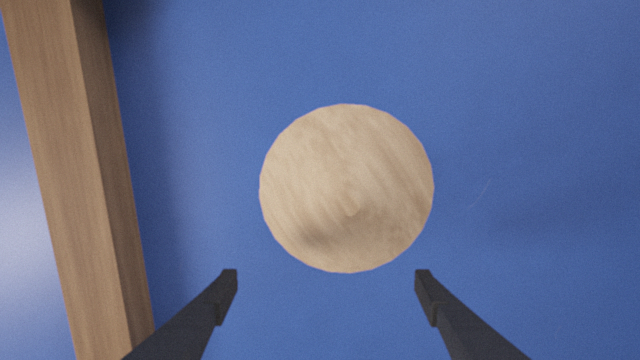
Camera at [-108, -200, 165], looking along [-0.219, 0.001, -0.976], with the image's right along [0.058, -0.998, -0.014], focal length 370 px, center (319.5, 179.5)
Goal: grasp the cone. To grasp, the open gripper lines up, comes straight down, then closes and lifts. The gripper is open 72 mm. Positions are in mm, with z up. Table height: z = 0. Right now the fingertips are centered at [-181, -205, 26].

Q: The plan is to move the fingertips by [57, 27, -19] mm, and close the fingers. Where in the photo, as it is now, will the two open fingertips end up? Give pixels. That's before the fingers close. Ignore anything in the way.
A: [187, 132] and [356, 131]

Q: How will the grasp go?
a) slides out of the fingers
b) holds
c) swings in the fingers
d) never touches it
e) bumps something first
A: e
